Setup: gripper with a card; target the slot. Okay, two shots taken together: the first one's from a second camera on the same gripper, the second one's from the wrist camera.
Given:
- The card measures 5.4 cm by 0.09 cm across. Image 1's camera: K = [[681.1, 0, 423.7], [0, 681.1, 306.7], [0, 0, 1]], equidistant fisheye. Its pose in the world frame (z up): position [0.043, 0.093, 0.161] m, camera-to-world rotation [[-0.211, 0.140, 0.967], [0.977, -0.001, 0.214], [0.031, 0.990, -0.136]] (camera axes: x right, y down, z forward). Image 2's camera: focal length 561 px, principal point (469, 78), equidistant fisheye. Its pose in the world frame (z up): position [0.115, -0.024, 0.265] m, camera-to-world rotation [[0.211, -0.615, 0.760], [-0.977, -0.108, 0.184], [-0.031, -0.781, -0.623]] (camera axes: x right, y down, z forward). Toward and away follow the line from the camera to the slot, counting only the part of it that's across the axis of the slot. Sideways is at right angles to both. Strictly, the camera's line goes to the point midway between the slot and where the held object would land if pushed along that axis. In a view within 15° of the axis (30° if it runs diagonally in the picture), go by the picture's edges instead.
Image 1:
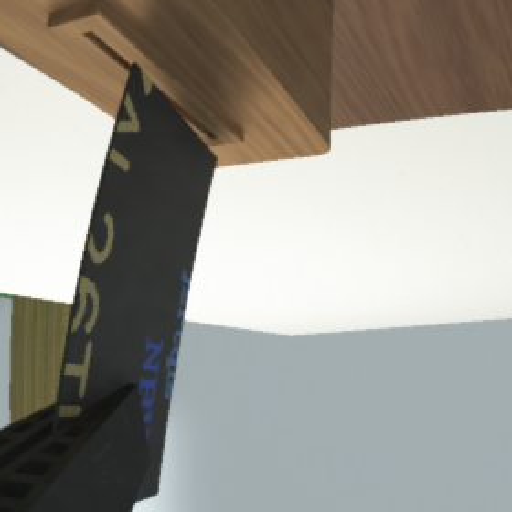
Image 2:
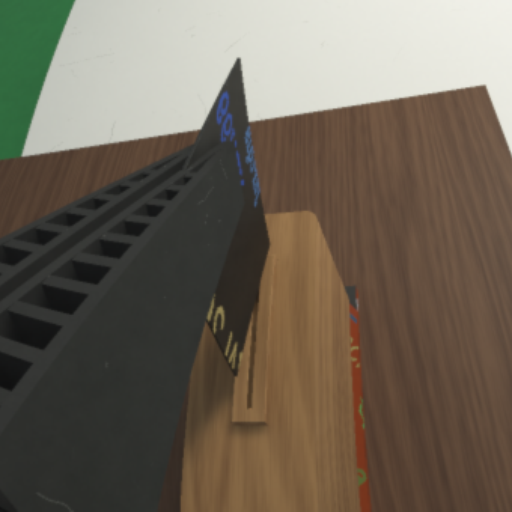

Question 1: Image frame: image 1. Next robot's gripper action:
Swing the card's rear end 9° right and 5° toward the camera, pivoting on its tip. Turn it 8° counterclockwise, as seen from its rear end. Shift the card 5.3 mm left and 8.1 mm toward the camera. Then push it straight in.
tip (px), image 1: (181, 116)
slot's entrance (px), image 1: (159, 93)
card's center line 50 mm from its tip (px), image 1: (132, 343)
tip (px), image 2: (252, 306)
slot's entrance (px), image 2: (253, 333)
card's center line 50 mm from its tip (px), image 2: (227, 220)
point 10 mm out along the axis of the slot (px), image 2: (243, 319)
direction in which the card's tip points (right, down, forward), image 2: [-0.15, 0.78, 0.61]
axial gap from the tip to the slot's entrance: 1.5 mm
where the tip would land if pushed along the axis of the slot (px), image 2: (254, 308)
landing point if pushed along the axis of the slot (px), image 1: (182, 110)

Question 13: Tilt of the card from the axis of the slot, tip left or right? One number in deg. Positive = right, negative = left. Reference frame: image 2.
-8

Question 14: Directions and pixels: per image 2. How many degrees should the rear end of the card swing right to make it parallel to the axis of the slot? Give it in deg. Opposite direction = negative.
-8
